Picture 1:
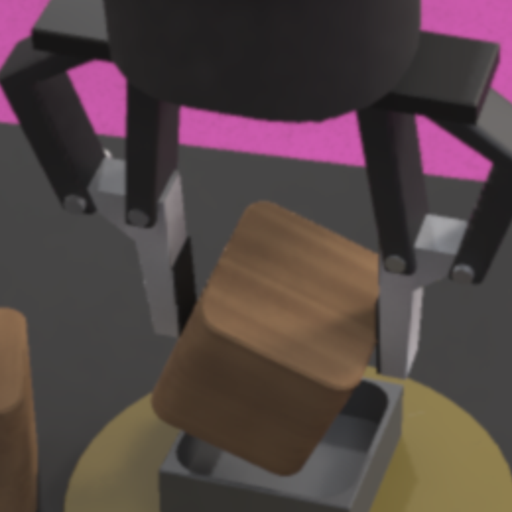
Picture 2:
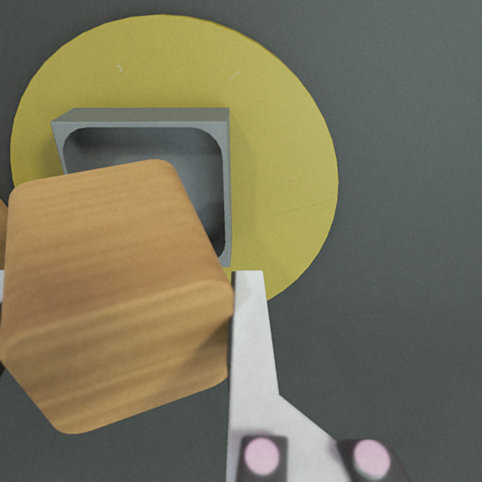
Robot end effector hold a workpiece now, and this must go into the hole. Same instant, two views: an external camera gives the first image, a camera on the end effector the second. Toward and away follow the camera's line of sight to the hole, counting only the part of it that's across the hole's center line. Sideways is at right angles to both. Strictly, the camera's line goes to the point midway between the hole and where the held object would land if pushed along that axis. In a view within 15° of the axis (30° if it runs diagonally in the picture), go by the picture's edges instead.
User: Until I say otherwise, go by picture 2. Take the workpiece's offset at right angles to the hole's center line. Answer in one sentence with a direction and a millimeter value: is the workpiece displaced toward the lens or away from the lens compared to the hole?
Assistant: It is displaced 6.4 mm away from the lens.
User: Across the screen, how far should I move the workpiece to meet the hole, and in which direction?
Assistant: 5.6 mm to the right
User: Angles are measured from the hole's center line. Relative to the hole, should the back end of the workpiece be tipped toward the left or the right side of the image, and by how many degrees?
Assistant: Toward the left side, 25.7 degrees
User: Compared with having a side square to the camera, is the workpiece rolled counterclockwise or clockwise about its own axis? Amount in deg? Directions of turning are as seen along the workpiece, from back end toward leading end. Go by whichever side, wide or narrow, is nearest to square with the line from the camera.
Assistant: Counterclockwise, 2.6°
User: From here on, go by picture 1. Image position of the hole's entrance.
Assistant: [284, 425]
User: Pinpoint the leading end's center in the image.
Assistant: [248, 385]
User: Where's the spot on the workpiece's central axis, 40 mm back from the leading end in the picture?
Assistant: [299, 299]
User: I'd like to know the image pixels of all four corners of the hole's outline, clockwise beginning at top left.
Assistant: [227, 353], [397, 386], [346, 503], [165, 467]
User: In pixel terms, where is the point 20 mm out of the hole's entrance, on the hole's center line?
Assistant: [284, 362]
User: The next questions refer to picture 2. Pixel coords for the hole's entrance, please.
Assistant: [149, 202]
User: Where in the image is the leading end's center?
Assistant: [110, 230]
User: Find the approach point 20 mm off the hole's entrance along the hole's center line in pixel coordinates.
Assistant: [131, 237]
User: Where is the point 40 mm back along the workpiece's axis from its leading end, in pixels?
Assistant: [137, 354]
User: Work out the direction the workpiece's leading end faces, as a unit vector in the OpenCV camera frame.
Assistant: [-0.36, -0.65, 0.67]
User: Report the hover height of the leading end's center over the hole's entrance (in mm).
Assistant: 12.6 mm
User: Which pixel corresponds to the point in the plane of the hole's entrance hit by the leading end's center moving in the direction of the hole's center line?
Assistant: [123, 209]
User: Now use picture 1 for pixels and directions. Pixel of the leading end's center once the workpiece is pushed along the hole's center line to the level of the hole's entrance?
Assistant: [249, 425]
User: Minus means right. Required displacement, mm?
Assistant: -8.5 mm
